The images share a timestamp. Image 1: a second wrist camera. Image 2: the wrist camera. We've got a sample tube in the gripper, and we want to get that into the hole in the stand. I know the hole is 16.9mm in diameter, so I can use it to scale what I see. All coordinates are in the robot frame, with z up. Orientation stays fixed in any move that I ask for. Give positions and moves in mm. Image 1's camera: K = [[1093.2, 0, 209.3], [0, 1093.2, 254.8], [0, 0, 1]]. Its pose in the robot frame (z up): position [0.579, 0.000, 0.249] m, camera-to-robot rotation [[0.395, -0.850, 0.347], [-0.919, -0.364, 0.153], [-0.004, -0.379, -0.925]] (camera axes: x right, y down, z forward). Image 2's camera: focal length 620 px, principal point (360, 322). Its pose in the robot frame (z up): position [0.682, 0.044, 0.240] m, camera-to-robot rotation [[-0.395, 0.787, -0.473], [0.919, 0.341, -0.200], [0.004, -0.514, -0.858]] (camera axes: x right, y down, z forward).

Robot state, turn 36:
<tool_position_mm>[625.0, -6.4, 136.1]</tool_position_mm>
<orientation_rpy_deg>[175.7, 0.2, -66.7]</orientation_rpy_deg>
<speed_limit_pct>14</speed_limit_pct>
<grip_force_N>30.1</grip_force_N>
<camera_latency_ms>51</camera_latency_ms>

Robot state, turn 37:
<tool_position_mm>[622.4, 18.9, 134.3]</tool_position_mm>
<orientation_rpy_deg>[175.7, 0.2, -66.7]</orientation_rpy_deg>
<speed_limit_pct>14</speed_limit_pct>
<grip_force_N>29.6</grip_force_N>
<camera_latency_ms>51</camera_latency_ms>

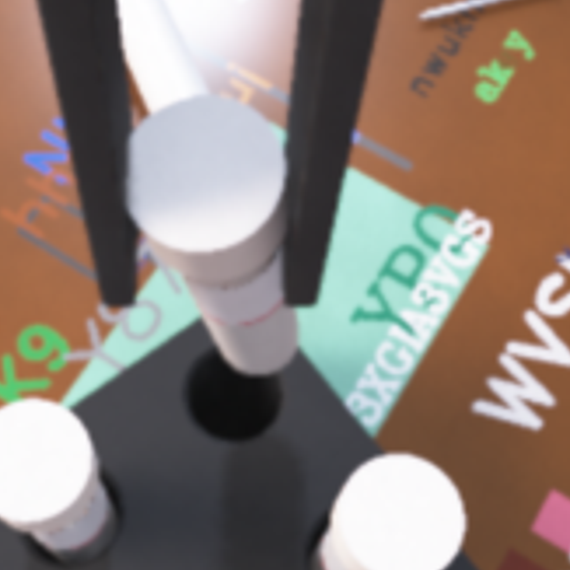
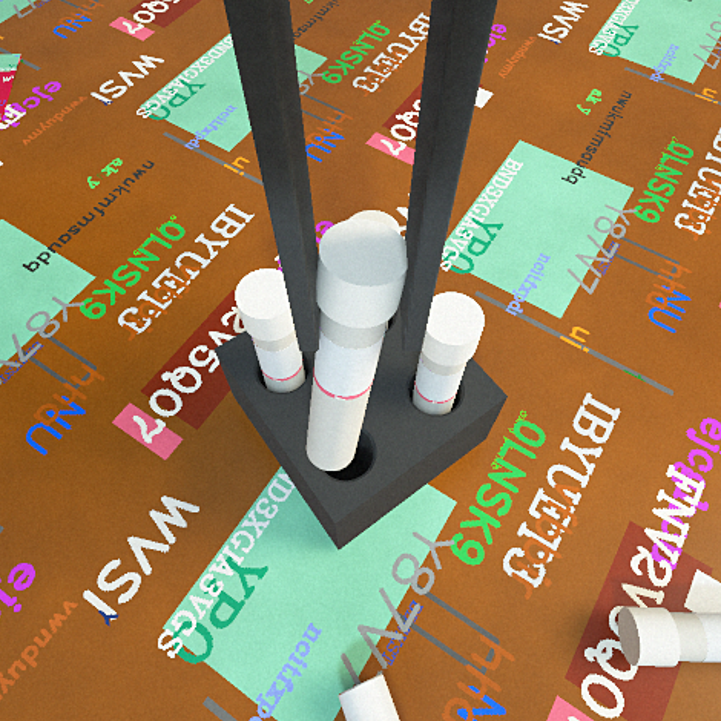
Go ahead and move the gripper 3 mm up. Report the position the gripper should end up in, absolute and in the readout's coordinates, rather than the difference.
[622.4, 18.9, 137.3]
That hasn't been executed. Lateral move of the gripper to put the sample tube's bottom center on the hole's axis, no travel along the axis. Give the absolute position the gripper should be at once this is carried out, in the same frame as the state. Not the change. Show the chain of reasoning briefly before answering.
Now at [622.4, 18.9, 134.3]
Move by [-6.3, 1.4, 0.0]
x: 622.4 - 6.3 = 616.1
y: 18.9 + 1.4 = 20.3
z: 134.3 + 0.0 = 134.3
Answer: [616.1, 20.3, 134.3]
